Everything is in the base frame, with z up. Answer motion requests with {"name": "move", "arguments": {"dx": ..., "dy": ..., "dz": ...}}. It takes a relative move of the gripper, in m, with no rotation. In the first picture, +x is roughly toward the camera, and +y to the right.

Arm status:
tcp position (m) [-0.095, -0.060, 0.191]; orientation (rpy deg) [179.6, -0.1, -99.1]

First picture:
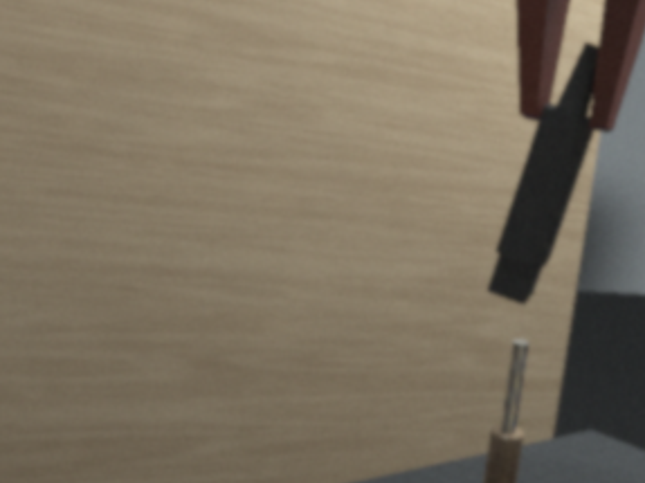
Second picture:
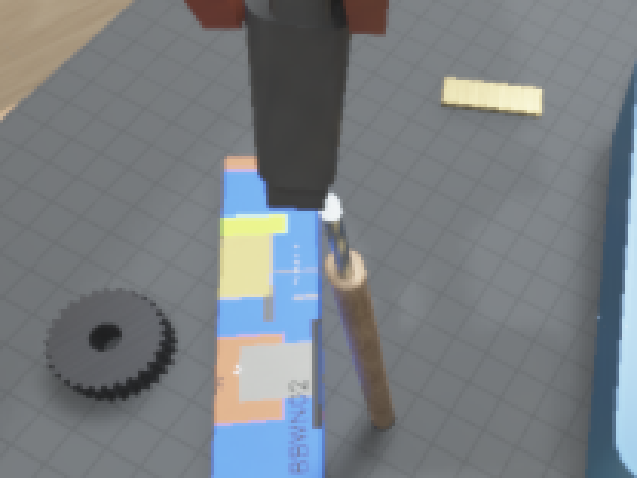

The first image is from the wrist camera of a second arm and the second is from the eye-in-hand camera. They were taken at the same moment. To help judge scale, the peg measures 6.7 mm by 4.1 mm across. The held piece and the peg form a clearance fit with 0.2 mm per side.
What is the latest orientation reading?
[179.6, -0.1, -99.1]
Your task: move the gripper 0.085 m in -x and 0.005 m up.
{"name": "move", "arguments": {"dx": -0.085, "dy": 0.000, "dz": 0.005}}
